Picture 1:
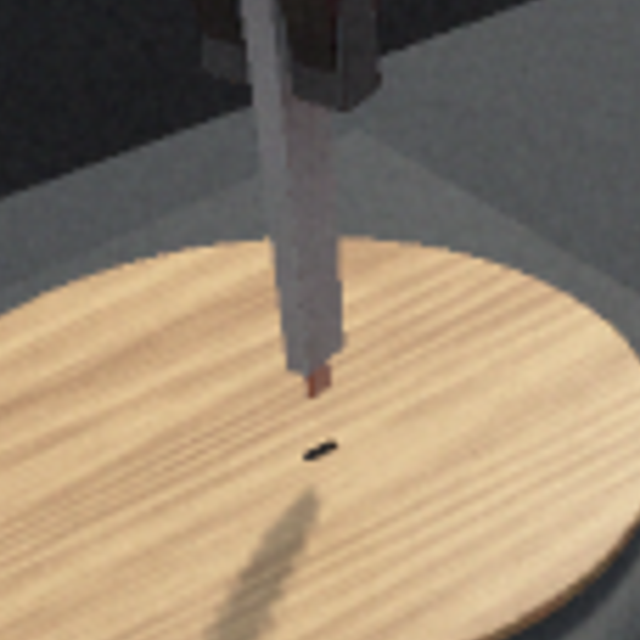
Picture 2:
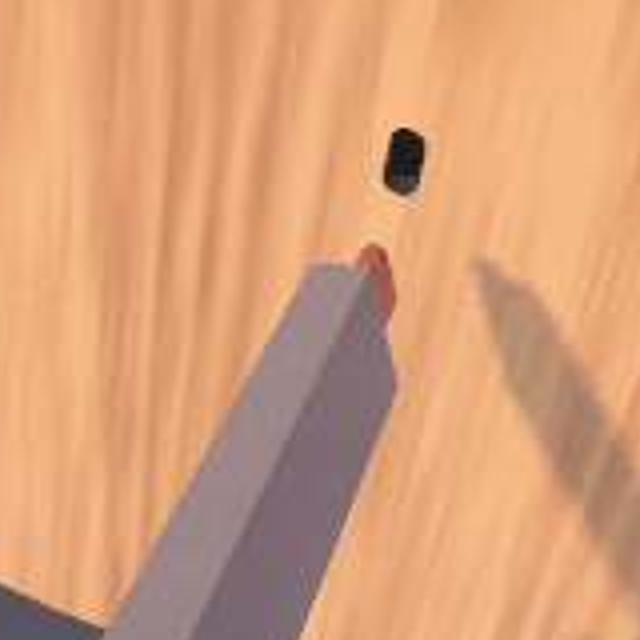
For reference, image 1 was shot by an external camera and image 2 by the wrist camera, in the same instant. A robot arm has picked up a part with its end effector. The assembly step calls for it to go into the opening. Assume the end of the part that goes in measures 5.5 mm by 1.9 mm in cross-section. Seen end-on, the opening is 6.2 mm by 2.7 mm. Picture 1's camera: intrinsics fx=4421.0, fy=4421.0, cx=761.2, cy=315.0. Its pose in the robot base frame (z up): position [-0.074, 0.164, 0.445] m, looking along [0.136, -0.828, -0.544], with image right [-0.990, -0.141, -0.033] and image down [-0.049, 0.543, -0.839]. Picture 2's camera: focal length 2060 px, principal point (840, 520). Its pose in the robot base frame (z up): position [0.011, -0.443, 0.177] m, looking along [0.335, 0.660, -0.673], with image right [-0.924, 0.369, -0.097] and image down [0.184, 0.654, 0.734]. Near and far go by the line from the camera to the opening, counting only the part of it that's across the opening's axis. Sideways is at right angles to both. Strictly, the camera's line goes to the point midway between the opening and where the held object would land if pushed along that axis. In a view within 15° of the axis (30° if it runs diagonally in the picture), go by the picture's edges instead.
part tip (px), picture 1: (318, 390)
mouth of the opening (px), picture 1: (320, 450)
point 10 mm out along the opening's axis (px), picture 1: (315, 396)
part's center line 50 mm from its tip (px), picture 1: (292, 93)
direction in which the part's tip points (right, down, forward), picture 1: [0.03, 0.87, 0.49]
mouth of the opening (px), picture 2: (404, 162)
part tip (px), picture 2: (379, 275)
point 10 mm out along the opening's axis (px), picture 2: (368, 253)
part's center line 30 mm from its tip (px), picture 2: (230, 594)
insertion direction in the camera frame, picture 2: [0.10, -0.73, 0.67]
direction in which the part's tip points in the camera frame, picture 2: [0.12, -0.69, 0.71]
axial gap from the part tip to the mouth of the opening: 11.7 mm
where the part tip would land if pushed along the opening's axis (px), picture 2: (420, 168)
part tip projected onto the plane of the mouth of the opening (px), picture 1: (325, 454)

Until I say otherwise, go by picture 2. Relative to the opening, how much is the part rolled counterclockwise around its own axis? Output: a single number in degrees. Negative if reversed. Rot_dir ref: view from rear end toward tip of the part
+20

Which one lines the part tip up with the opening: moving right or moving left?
left

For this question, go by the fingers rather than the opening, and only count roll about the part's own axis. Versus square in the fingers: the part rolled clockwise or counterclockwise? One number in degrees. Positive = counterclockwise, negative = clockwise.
+4

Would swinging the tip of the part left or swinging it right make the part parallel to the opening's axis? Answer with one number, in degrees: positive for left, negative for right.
+3

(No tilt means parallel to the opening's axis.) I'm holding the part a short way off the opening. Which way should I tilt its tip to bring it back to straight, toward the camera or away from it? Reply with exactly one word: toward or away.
toward
